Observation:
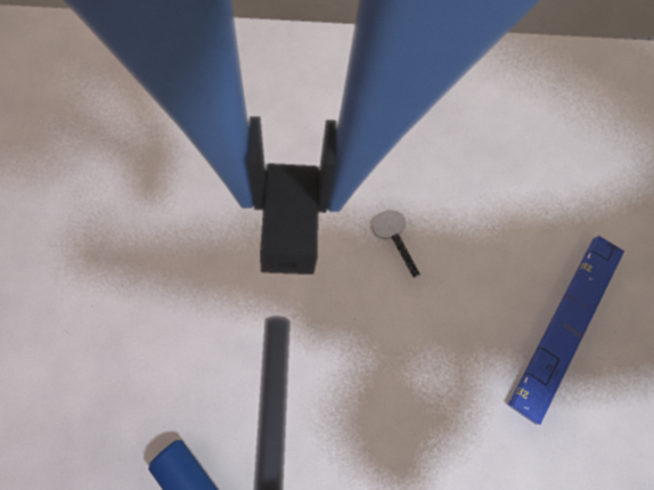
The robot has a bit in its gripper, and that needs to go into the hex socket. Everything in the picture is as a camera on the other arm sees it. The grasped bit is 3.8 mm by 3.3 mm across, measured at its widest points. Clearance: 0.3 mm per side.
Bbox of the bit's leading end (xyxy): [265, 315, 289, 322]

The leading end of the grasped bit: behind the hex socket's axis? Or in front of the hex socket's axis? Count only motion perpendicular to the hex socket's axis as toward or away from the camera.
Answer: In front

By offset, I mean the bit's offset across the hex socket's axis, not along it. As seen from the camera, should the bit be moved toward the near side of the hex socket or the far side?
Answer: far
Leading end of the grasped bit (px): [277, 318]

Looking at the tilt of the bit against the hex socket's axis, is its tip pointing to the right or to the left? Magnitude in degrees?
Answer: 0 deg
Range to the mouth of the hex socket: 12.0 cm
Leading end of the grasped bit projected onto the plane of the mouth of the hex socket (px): [284, 190]
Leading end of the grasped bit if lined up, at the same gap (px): [283, 362]
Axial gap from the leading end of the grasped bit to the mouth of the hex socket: 22 mm

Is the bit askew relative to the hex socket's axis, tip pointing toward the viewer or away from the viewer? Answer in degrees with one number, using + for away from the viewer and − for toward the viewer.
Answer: 1
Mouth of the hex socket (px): [288, 264]
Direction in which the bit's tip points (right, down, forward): [0.02, -0.88, 0.47]
